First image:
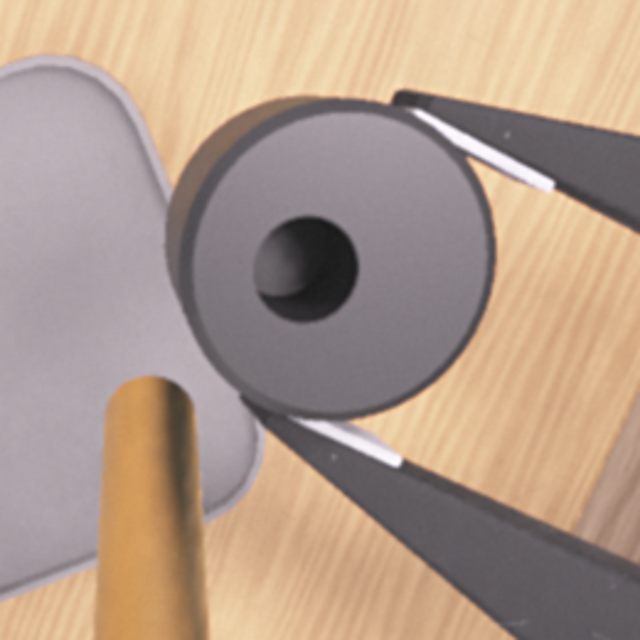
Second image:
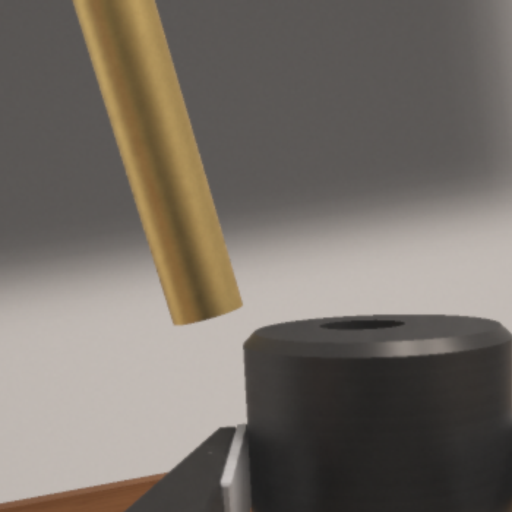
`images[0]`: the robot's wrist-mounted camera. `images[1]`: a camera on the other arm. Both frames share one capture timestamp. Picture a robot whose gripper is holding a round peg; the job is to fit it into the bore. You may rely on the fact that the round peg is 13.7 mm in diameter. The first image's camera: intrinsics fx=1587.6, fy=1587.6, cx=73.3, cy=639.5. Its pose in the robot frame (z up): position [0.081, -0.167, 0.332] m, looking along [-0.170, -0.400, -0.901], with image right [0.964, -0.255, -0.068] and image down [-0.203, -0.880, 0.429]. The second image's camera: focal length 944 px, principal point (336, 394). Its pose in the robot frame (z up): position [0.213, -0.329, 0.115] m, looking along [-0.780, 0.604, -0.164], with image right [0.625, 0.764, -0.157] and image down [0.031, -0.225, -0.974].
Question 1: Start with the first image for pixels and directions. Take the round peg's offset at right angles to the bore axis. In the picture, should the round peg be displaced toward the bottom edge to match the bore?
No
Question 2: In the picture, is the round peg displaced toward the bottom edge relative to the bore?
Yes
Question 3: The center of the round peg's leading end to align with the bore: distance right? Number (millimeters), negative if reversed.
22.4
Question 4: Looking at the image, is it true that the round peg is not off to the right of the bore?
Yes
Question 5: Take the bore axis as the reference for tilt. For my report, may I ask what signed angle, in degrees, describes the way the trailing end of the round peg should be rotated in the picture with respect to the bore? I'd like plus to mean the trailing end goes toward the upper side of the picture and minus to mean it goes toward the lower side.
+13°
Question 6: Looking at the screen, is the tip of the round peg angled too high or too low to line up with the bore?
Too high
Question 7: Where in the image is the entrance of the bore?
(306, 270)
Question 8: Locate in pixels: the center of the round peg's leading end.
(150, 418)
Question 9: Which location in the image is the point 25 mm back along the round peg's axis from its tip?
(150, 495)
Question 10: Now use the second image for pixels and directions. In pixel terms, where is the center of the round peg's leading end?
(208, 314)
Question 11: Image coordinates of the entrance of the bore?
(362, 324)
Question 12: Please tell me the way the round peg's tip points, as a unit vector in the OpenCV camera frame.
[0.26, 0.94, 0.24]
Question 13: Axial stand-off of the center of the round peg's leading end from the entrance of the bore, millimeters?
1.7 mm
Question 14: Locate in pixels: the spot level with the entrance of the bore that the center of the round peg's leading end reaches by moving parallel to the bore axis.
(208, 323)
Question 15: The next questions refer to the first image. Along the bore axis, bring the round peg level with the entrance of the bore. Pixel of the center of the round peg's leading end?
(149, 415)
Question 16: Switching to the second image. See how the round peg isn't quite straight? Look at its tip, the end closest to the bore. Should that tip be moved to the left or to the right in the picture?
Left
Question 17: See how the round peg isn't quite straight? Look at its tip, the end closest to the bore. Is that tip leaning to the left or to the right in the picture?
Right
